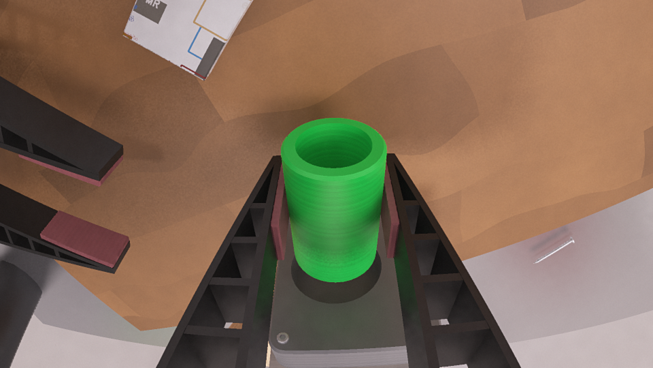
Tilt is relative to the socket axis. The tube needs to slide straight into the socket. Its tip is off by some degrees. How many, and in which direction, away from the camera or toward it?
3 degrees, away from the camera.
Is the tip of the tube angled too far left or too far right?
Too far left
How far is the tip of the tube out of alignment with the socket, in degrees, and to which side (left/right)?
3 degrees, left
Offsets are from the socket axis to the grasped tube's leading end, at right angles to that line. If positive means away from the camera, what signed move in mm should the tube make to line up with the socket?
+1 mm
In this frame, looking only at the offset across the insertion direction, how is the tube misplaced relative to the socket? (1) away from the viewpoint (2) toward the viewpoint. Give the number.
2
